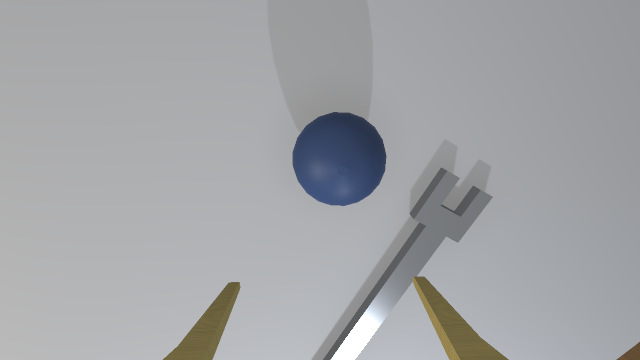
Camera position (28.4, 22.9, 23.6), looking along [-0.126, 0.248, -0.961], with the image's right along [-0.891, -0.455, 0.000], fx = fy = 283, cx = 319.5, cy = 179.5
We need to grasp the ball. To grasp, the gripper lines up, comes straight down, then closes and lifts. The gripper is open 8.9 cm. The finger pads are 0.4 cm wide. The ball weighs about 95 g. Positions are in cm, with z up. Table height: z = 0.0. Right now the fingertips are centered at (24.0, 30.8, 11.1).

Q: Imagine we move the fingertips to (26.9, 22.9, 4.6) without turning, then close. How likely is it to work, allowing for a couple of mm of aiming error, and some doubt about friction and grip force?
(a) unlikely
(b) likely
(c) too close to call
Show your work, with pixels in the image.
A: Open fingertips: (271, 112) and (408, 107)
Their height above the table: 4.6 cm
Way in: clear.
Between the pads: nothing. They close 0.3 cm to the side of it.
Answer: a

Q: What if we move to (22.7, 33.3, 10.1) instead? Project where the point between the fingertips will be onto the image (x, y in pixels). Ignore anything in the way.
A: (325, 312)

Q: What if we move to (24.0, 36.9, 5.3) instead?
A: (288, 295)
